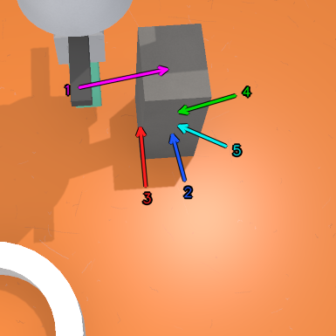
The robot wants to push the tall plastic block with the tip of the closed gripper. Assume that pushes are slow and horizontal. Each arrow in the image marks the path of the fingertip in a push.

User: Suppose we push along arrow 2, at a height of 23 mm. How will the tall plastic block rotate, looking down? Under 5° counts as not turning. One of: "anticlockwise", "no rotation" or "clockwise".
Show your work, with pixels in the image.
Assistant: The push goes from (184, 180) to (172, 135).
In the image, it goes mostly up.
The center of mass is at (168, 97). Projected to the push's height, it's at (166, 110).
The push's line passes through the center of mass.
Pushing up, through the center of mass, slides it with almost no turn.
Answer: no rotation
